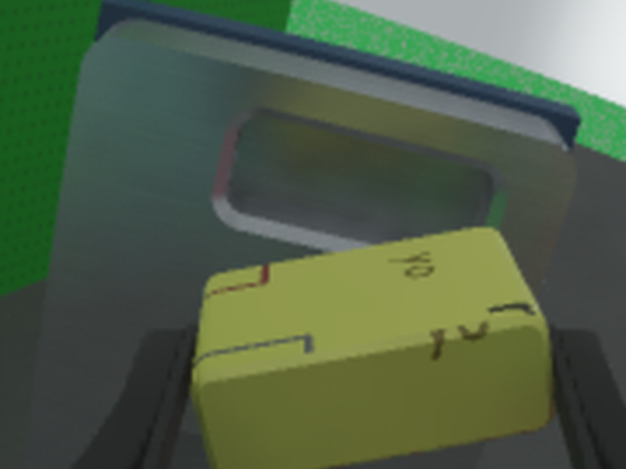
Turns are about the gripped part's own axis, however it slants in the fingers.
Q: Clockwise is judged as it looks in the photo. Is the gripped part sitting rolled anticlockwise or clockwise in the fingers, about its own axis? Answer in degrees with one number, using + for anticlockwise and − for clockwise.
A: +9
